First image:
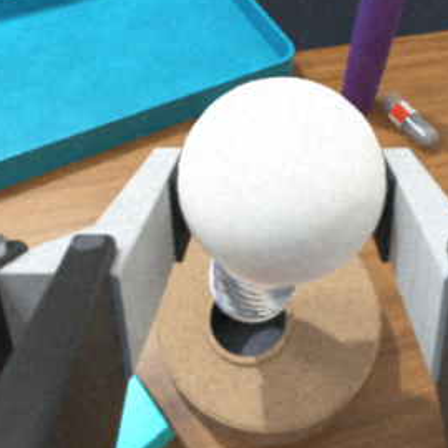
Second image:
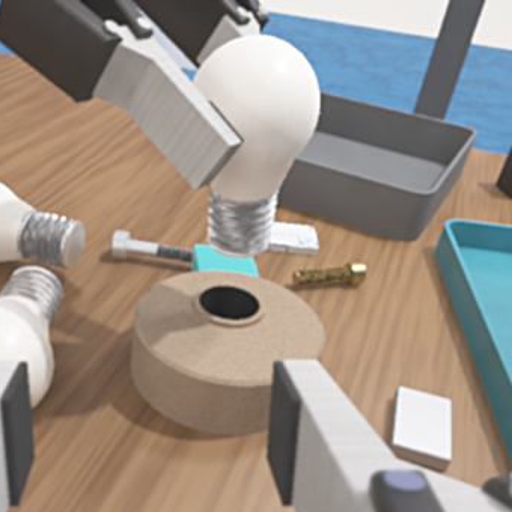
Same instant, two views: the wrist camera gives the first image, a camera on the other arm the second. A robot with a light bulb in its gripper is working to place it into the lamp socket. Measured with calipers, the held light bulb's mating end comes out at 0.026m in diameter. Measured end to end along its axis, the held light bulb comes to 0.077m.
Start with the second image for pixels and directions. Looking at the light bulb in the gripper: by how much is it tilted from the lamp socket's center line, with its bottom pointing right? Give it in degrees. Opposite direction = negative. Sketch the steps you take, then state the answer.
Bottom at (238, 241)
50 mm back along its center line: (250, 121)
If it were straight, that would be at (259, 116)
The difference has a component of 7.5 px left
At about 2.84 px/mm, that's 7.5 / 2.84 = 2.6 mm
Its upper end leans asin(2.6 / 50) = 3° that way, so its bottom points right
So: 3
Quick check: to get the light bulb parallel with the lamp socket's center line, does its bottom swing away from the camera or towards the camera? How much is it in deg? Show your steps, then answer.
If it were straight, the light bulb would be seen about 62° from end-on
It's seen about 56° from end-on
Its upper end leans 62 - 56 = 6° towards the camera, so its bottom points away from the camera
So: 6° towards
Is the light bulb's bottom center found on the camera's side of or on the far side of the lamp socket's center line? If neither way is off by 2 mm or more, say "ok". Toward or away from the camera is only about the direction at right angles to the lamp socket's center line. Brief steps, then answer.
The second image: bottom at (238, 241), lamp socket at (229, 302)
The first image: bottom at (251, 282), lamp socket at (248, 317)
Let g be the gap along the axis, d the offset away from the second image's camera, and s the offset to the right in the second image
s ≈ -0.7 mm
In the second image it looks 24.9 mm out along the axis: 0.83 g + 0.55 d = 24.9
In the first image it looks 0.8 mm across the axis (right is positive): -0.89 d - 0.45 s = 0.8
Solving: g = 30.4 mm, d = -0.5 mm
So: ok
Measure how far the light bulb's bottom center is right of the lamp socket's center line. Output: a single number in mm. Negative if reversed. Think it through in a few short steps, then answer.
Bottom at (238, 241), lamp socket at (229, 302)
Gap along the axis ≈ 30.2 mm
Pushed straight in, it lands at (227, 302)
Its miss has a component of 1.6 px left
Scale that way ≈ 2.3 px/mm
Offset = 1.6 / 2.3 = 0.7 mm
So: -0.7
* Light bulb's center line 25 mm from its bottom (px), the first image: (263, 243)
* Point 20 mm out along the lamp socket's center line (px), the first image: (248, 294)
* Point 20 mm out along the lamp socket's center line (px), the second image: (236, 262)
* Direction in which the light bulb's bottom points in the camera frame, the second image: [0.01, 0.71, 0.70]
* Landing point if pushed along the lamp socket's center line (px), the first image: (250, 318)
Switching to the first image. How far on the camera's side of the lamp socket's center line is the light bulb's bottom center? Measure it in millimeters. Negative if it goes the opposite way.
0.3
